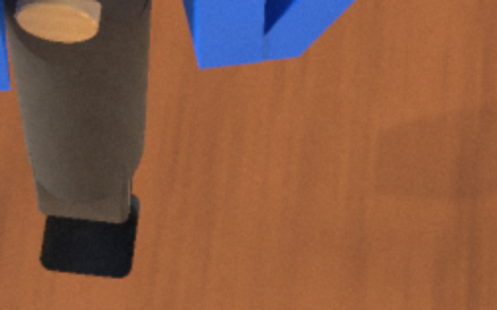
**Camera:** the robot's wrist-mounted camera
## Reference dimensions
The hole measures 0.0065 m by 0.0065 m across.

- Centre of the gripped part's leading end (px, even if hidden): x=88, y=180
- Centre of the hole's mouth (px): x=90, y=231
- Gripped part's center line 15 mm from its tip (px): x=83, y=85
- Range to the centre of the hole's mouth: 10.1 cm
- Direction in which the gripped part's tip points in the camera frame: [-0.13, 0.35, 0.93]
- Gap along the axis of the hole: 10 mm
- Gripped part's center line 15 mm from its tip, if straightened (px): x=83, y=85
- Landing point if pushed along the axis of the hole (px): x=90, y=230
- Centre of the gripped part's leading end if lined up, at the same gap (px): x=88, y=181
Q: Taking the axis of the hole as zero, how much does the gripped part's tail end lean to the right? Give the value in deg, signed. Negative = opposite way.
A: 0
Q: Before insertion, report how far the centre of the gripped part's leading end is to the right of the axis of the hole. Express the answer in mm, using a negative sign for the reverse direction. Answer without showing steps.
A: 0
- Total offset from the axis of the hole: 0 mm
